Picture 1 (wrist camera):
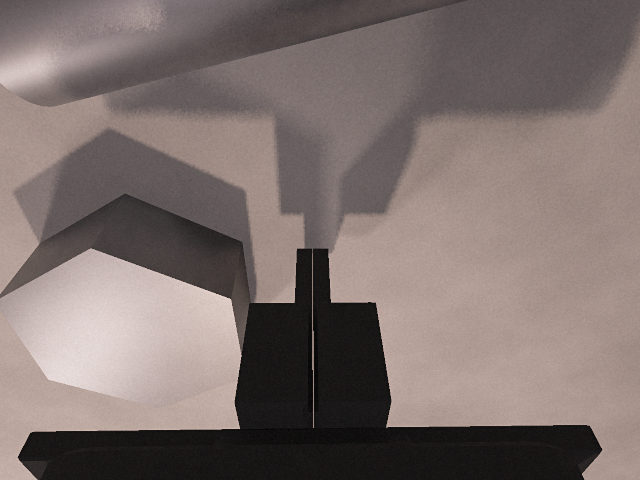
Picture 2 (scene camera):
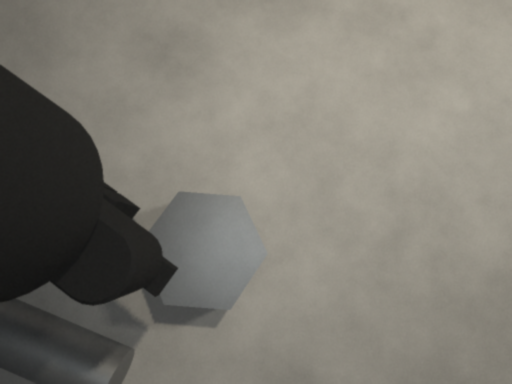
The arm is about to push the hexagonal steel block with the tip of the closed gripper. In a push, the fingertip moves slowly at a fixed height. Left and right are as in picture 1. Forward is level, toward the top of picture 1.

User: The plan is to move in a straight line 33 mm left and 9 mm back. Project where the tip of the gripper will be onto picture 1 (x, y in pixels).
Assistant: (213, 293)

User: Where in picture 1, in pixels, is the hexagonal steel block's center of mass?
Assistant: (144, 311)

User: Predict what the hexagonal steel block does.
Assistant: It slides along with almost no turn.

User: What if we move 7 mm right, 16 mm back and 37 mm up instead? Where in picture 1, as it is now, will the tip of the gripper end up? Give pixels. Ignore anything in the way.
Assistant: (338, 405)
